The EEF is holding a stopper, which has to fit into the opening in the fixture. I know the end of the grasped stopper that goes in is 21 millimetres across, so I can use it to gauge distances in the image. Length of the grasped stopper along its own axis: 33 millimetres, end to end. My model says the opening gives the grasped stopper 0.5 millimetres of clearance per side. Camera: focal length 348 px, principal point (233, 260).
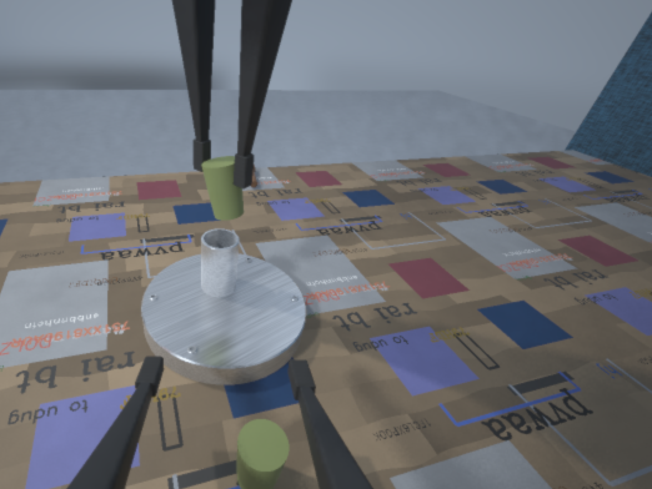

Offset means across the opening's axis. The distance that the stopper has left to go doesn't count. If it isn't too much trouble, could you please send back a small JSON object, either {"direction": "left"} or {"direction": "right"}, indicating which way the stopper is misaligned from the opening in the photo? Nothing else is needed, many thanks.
{"direction": "right"}
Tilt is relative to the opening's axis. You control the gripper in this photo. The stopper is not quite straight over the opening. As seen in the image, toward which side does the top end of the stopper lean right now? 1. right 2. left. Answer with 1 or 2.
2
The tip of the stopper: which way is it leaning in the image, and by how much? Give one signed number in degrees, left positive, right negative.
-11.6°
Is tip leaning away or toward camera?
toward
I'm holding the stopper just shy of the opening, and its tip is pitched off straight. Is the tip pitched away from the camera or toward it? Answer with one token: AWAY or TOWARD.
TOWARD
